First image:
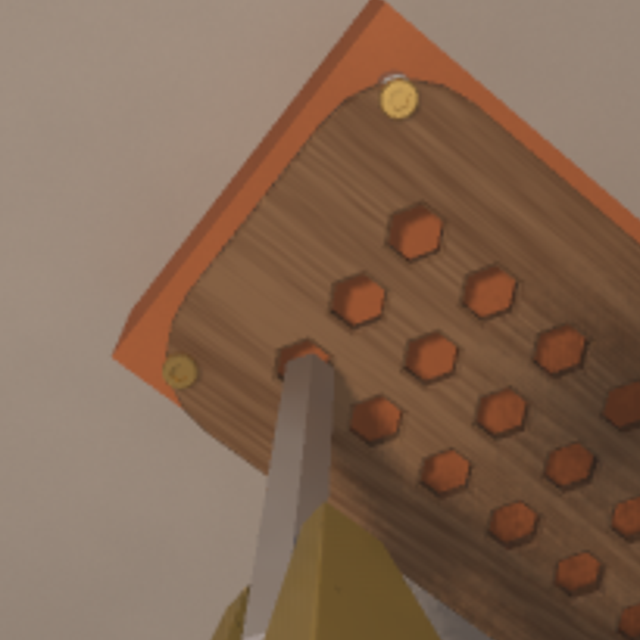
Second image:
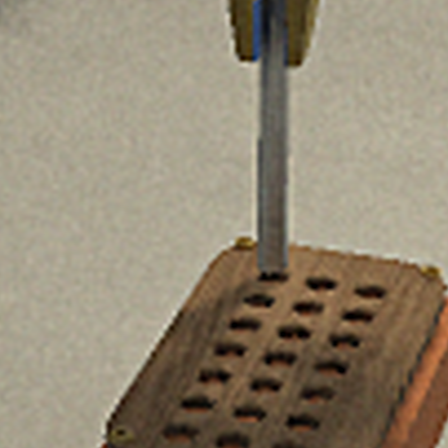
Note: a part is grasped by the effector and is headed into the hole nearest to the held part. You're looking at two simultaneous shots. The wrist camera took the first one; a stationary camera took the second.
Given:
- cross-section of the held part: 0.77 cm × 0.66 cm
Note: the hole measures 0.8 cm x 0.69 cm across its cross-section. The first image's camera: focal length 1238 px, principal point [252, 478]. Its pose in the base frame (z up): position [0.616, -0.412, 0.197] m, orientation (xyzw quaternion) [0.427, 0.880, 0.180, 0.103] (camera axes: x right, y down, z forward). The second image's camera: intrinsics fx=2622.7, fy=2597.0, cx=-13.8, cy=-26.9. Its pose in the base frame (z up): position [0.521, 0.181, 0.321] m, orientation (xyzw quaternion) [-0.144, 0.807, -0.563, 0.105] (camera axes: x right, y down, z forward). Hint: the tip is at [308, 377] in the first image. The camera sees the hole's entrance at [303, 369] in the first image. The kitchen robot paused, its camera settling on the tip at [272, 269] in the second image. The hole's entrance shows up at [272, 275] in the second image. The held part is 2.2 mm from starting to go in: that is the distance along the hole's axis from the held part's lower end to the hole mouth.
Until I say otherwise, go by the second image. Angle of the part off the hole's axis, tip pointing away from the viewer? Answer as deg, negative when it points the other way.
-2.6
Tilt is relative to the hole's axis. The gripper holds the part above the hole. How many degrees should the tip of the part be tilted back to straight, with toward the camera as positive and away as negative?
-2.6°
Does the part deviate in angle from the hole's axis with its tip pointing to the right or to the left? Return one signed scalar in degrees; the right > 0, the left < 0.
1.0
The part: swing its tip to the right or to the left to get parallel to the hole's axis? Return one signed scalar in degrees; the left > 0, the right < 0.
1.0
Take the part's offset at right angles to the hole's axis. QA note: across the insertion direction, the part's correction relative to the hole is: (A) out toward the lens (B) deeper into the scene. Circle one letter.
B
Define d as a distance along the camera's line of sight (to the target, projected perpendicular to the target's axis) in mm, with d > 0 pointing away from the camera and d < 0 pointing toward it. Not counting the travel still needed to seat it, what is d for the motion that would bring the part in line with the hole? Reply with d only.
0.8
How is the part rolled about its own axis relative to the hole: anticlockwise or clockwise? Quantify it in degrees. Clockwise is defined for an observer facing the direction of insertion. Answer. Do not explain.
Clockwise, 0.3 degrees
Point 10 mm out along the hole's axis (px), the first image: [304, 393]
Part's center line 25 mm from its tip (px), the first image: [301, 445]
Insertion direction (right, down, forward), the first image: [0.03, -0.40, 0.91]
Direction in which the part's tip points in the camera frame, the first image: [0.08, -0.40, 0.91]
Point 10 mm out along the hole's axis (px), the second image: [273, 238]
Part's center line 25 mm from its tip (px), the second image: [273, 173]
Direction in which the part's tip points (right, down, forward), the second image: [0.02, 0.95, 0.30]
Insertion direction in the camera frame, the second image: [0.01, 0.94, 0.34]
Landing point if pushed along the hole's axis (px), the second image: [271, 277]
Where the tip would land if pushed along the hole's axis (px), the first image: [308, 372]
